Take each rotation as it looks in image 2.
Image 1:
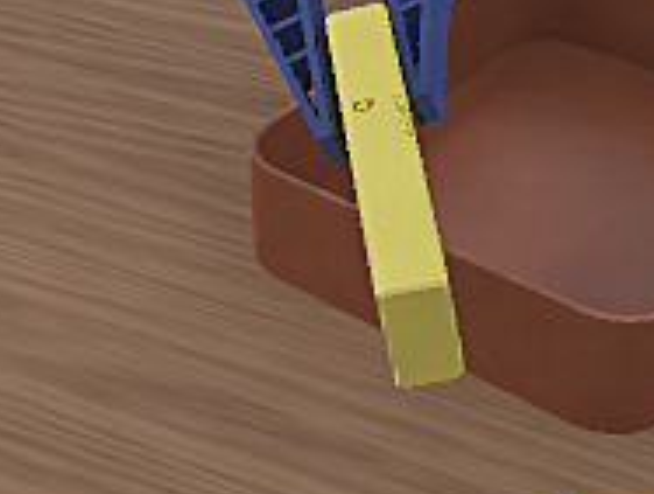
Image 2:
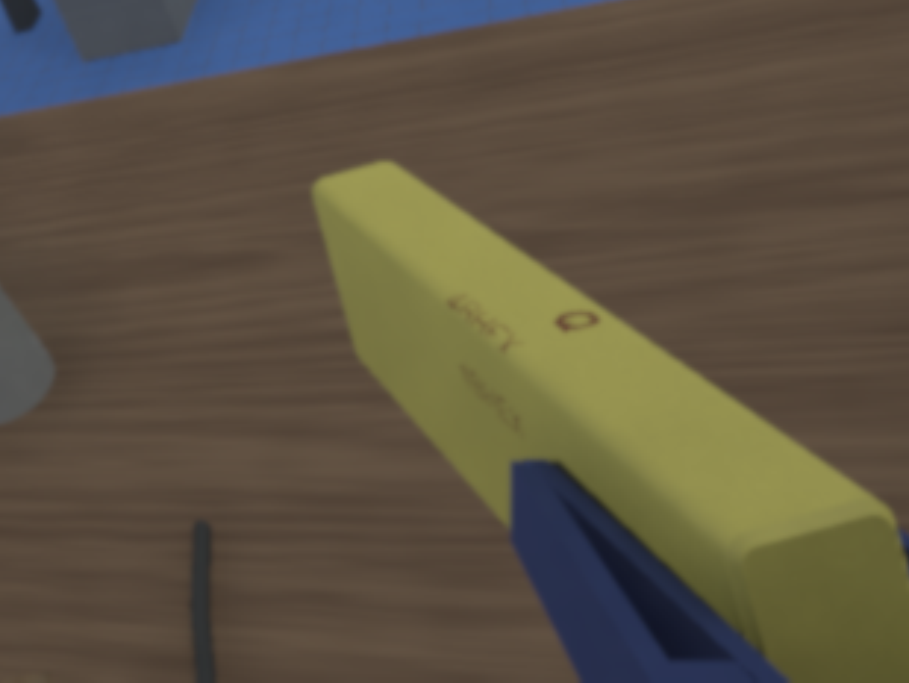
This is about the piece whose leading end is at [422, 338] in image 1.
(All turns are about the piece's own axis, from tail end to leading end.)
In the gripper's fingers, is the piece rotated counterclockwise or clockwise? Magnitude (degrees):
Counterclockwise, 15.5 degrees
